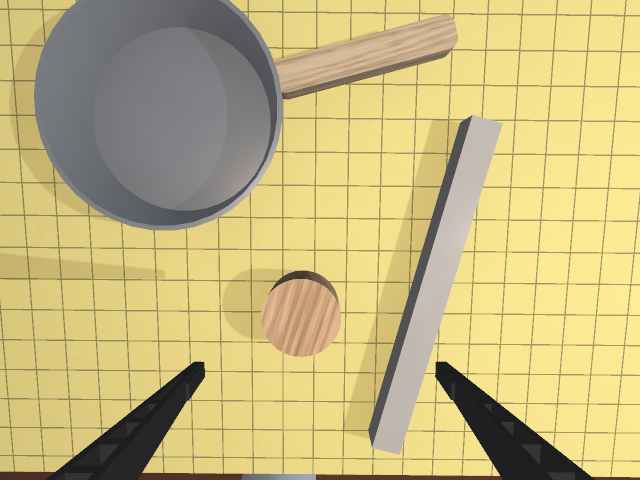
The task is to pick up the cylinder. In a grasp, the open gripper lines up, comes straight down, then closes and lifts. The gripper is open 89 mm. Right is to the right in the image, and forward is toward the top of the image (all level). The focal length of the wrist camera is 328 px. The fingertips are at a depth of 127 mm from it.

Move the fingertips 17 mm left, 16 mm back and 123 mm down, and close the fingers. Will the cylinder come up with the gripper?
Yes.

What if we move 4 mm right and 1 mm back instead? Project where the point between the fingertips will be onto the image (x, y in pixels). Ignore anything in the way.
(330, 371)

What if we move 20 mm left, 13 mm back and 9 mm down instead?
(270, 389)

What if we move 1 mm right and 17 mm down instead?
(322, 350)

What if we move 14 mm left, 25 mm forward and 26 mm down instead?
(290, 290)
